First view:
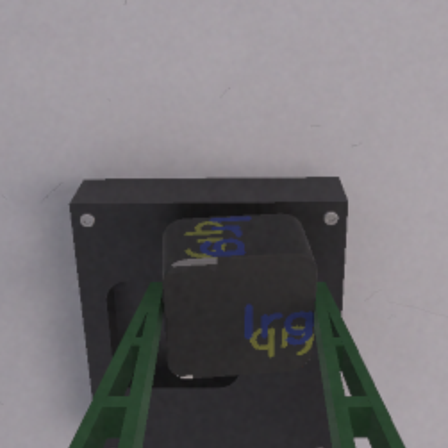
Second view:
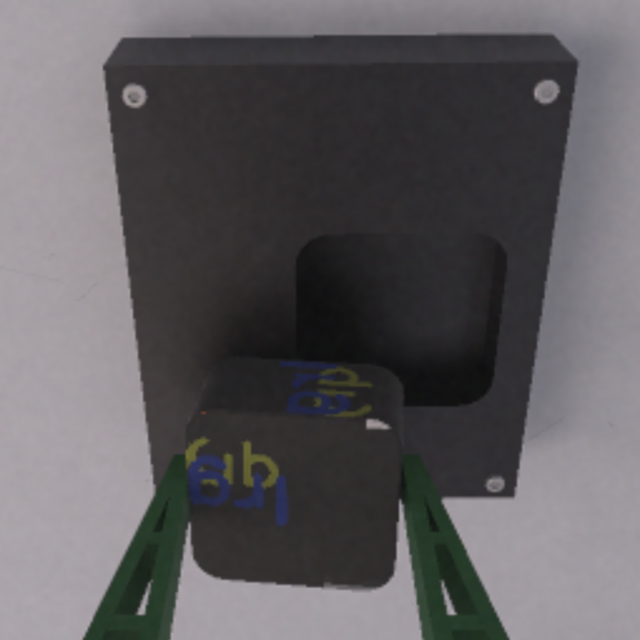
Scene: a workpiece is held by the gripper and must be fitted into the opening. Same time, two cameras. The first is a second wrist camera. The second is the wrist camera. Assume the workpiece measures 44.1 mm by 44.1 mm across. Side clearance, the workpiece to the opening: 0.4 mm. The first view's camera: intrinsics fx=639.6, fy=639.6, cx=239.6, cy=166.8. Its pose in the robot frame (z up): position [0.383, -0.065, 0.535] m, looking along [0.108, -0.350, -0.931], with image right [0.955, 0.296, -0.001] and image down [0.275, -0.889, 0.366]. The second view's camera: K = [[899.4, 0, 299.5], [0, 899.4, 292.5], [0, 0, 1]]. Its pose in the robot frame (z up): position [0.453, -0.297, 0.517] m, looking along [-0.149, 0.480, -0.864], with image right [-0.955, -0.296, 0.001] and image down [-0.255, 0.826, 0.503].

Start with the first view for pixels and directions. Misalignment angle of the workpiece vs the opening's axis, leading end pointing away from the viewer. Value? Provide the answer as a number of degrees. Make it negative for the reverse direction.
-5
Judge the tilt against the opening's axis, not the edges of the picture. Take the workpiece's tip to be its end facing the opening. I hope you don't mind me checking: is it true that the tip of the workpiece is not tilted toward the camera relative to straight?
No
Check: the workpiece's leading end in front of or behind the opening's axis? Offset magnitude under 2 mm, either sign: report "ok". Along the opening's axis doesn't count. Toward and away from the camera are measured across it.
in front
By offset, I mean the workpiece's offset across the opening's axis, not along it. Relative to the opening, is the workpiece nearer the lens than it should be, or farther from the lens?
Nearer
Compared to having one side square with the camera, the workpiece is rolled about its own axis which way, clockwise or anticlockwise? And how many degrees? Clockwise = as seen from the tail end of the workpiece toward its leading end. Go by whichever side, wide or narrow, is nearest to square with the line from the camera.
clockwise, 8°
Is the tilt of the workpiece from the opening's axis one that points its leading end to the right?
no
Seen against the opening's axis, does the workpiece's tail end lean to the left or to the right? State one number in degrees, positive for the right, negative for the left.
7
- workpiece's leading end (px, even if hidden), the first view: (233, 273)
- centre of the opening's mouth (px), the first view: (174, 336)
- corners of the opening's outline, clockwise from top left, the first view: (104, 281), (238, 280), (239, 387), (115, 388)
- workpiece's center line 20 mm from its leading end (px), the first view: (240, 314)
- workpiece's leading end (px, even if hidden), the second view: (303, 443)
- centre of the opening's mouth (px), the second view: (398, 325)
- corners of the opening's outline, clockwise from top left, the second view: (294, 234), (511, 232), (490, 405), (297, 407)
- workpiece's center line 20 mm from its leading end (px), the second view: (293, 497)
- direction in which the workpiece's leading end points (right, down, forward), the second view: [0.11, -0.42, 0.90]
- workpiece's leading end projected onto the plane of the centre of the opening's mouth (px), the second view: (303, 427)
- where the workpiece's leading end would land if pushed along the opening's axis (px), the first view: (233, 264)
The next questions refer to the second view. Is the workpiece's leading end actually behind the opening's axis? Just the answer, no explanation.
yes
